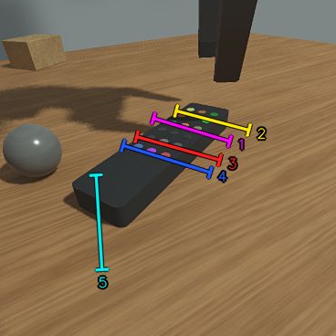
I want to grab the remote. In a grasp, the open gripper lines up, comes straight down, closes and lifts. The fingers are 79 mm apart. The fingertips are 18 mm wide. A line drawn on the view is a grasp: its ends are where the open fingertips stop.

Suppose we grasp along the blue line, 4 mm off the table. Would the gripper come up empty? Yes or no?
No
